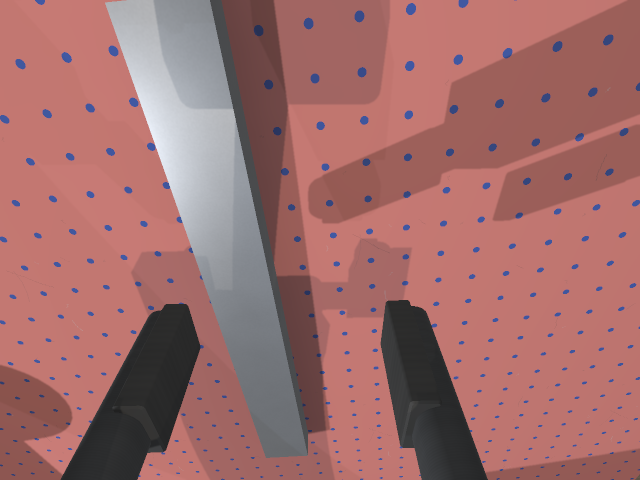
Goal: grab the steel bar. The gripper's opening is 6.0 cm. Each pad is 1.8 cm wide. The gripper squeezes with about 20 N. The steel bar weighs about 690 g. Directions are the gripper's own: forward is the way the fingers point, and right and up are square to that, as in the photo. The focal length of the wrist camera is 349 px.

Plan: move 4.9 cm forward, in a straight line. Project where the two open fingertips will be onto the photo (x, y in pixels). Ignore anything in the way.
[227, 241] and [364, 239]

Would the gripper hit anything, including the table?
Yes

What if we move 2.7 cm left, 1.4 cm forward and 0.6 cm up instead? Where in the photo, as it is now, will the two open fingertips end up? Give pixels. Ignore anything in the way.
[124, 284] and [299, 281]

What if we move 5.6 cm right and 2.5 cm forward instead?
[360, 273] and [517, 270]
